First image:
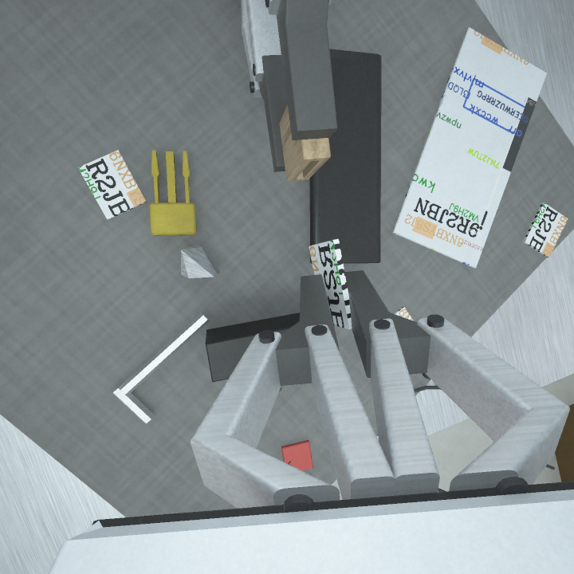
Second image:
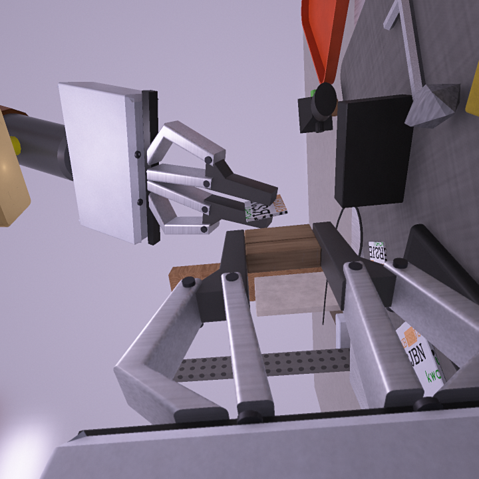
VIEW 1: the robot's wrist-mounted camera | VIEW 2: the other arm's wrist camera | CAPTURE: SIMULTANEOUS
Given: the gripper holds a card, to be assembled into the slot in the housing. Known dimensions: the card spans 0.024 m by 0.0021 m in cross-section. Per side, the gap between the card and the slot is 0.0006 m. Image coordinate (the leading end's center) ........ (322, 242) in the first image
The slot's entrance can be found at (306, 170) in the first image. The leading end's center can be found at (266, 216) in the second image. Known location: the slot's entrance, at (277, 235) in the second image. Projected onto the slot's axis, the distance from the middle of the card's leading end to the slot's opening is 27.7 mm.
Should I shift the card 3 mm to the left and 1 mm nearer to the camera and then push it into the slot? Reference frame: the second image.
Not yet. That move goes the wrong way. Swing the card's tail end 3° nearer to the camera, pivoting on its leading end. Roll it 7° anticlockwise, as seen from its tail end. Move the card 3 mm to the right and 1 mm nearer to the camera. Then push it straight in.
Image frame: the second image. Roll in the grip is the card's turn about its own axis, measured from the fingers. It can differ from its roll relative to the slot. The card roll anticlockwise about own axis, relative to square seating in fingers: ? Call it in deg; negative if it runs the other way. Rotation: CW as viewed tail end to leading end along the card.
-19
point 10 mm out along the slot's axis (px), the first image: (310, 197)
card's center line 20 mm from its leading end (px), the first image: (332, 294)
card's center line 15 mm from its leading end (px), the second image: (264, 207)
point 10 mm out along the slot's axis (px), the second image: (274, 226)
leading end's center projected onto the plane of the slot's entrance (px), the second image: (272, 239)
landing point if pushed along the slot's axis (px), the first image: (313, 168)
